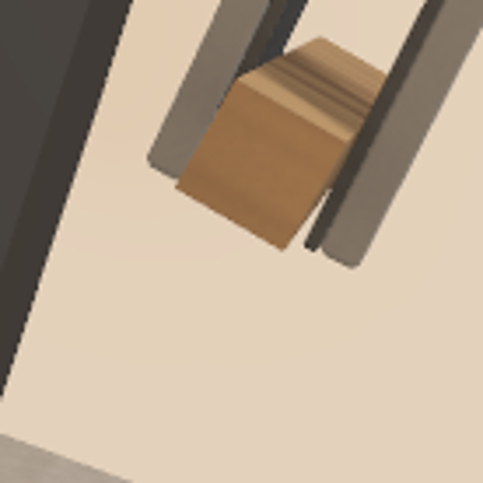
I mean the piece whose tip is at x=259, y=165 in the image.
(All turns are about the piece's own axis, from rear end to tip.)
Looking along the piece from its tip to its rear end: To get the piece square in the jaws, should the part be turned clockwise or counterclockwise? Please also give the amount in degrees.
3 deg counterclockwise

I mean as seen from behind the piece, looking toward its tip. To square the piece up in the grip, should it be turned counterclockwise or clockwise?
clockwise

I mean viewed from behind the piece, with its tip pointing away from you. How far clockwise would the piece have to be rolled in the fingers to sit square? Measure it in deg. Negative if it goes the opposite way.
3

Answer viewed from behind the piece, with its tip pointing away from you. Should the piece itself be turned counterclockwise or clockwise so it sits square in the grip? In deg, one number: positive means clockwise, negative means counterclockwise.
3
